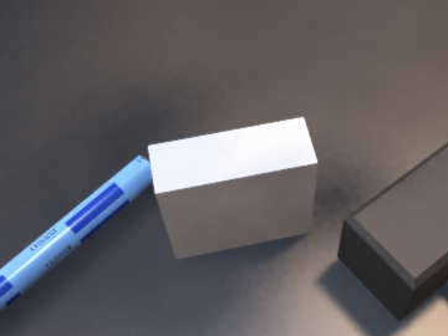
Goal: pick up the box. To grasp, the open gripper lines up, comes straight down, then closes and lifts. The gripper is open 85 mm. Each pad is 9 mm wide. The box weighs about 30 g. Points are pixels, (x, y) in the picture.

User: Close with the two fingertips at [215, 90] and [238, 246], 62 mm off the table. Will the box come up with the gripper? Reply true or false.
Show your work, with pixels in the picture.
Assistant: Way in: clear.
The fingers overlap it by 4 mm from their tips.
Width at the pads: 25 mm
Once gripped, the pads press on it head-on.
Weight: about 30 g
Center of mass: [236, 192], 3 mm horizontally from the middle of where it's gripped
The pads can hold that.
Answer: true
